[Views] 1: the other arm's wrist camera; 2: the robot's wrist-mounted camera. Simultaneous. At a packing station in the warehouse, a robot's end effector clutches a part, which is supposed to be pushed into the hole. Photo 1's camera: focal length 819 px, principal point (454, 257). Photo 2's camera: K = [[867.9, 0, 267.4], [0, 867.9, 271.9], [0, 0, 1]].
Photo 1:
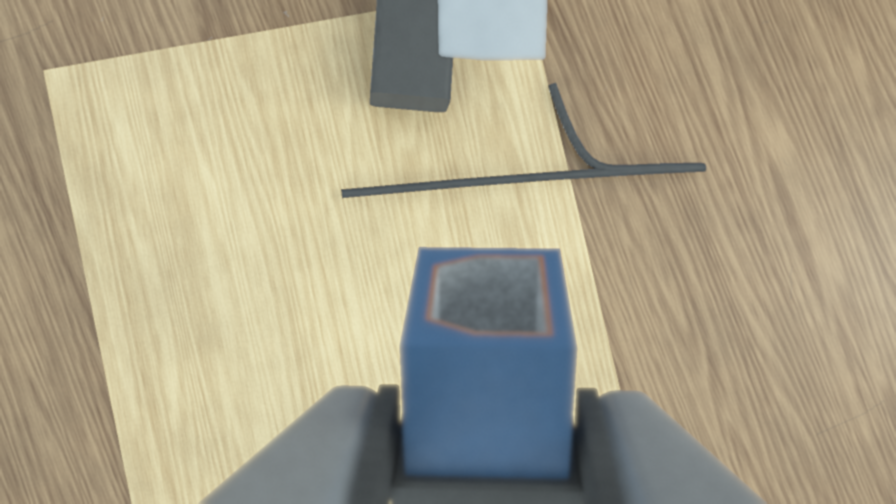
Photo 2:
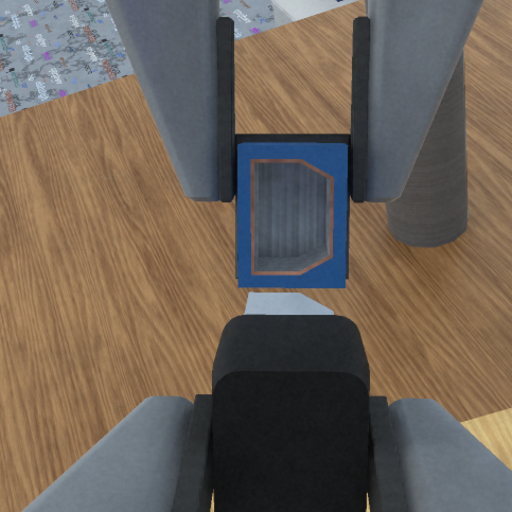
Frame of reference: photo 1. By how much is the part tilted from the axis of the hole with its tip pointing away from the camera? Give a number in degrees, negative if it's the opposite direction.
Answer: -2

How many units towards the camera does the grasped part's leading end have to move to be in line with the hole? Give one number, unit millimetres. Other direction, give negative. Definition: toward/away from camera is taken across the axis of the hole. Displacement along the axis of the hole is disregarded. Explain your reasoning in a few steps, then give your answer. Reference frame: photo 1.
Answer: Tip at (491, 47), hole at (488, 291)
Gap along the axis ≈ 23.3 mm
Pushed straight in, it lands at (489, 233)
Its miss has a component of 58.1 px farther from the camera
Scale that way ≈ 3.72 px/mm
Offset = 58.1 / 3.72 = 15.6 mm
Final answer: +15.6
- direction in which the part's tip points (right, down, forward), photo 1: [0.01, 0.92, 0.40]
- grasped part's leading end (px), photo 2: (290, 352)
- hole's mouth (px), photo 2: (292, 217)
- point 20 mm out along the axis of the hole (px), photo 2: (291, 233)
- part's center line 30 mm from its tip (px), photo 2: (290, 442)
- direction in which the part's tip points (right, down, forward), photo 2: [0.03, -0.21, 0.98]
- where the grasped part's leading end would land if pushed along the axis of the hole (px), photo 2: (291, 314)

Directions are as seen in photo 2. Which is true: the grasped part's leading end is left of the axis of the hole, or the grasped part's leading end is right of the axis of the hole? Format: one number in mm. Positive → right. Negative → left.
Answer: 0.0
